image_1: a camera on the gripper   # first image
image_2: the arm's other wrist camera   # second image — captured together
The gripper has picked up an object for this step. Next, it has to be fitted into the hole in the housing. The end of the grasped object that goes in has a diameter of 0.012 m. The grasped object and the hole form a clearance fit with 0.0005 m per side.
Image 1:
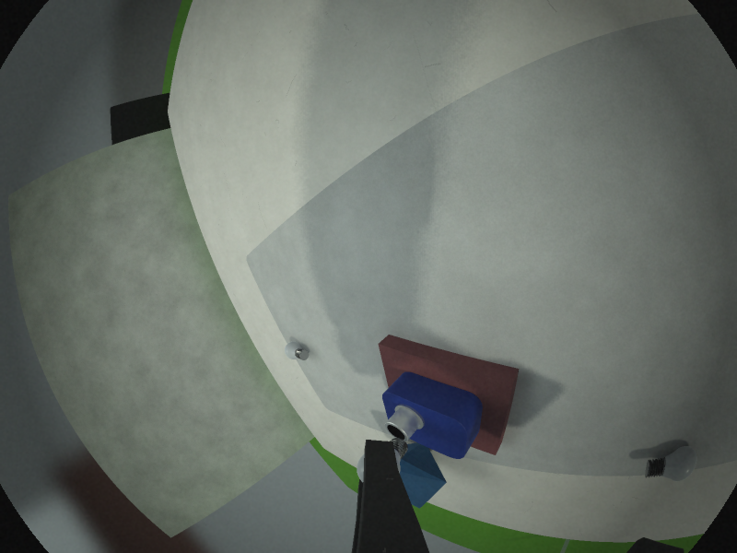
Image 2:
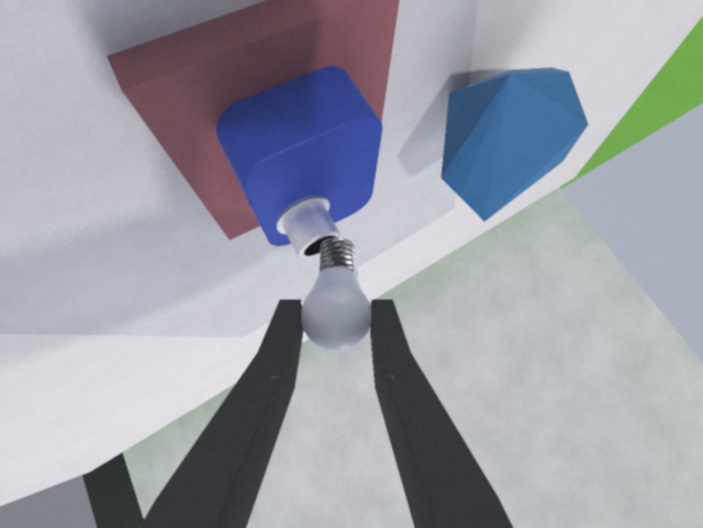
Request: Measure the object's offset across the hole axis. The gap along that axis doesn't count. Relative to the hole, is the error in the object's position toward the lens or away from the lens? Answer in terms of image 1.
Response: Away from the lens

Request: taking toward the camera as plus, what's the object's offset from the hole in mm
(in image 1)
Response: -1.7 mm

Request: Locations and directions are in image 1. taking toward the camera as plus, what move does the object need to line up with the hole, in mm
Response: +1.7 mm

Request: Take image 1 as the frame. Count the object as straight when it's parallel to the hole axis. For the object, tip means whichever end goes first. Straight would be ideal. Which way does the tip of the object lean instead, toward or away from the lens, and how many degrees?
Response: Away from the lens, 31°

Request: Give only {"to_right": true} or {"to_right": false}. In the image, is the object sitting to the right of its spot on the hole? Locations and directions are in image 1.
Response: {"to_right": true}

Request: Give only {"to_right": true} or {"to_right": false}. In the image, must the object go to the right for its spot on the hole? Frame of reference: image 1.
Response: {"to_right": false}

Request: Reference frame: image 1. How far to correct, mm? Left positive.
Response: 6.7 mm
